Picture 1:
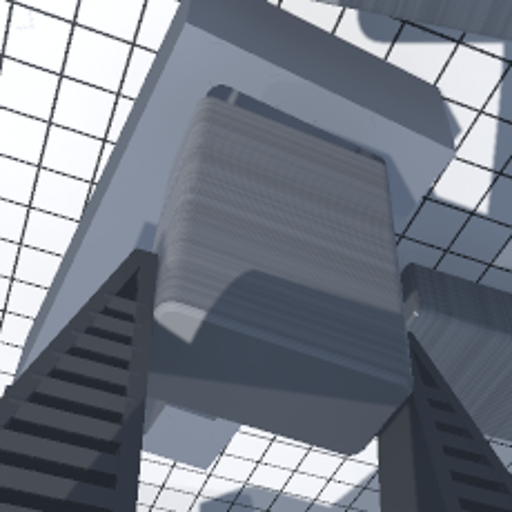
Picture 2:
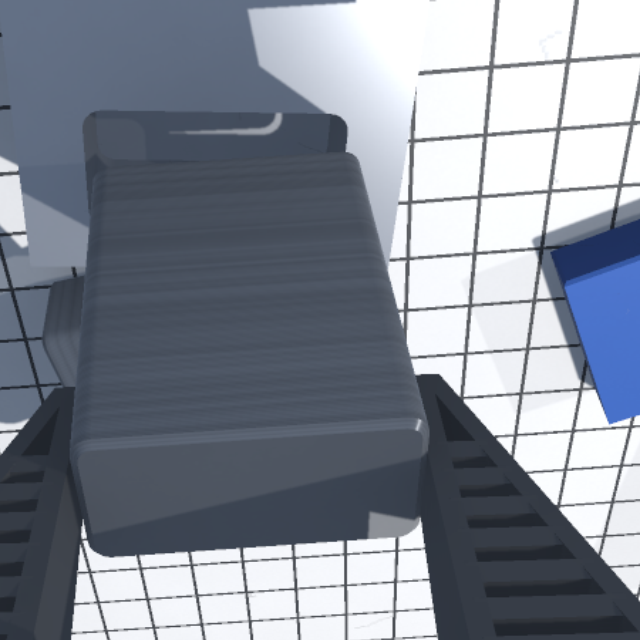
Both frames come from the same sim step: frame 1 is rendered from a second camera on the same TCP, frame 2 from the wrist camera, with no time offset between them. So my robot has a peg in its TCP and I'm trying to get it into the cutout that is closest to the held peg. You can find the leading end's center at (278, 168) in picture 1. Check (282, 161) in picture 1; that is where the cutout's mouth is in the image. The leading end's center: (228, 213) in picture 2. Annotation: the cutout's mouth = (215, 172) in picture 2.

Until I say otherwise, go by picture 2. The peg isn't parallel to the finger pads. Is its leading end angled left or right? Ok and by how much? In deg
3° left

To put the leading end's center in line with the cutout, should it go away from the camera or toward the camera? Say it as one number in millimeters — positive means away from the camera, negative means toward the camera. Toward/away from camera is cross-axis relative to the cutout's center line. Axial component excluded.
-2.6

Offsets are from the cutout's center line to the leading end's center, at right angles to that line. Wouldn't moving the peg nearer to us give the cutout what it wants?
Yes

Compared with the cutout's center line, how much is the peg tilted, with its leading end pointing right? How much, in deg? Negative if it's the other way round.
-1

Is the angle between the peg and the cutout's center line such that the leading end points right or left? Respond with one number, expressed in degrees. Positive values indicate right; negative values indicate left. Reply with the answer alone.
-1

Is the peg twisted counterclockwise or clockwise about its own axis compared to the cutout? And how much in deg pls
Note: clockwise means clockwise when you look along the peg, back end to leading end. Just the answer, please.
4° counterclockwise

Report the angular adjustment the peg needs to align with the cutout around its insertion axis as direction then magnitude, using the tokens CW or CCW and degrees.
CW 4

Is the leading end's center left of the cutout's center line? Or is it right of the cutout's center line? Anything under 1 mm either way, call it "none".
Right

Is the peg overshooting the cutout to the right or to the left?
right
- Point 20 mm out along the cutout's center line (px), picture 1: (281, 224)
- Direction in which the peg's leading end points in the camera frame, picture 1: [0.04, -0.67, 0.74]
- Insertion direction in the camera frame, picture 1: [0.01, -0.67, 0.74]
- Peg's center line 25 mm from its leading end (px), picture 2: (238, 322)
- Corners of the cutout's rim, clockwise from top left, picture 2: (81, 110), (349, 114), (337, 229), (89, 226)
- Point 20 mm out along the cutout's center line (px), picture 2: (216, 251)
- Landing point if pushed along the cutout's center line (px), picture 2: (227, 186)
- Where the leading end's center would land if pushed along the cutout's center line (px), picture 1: (279, 147)
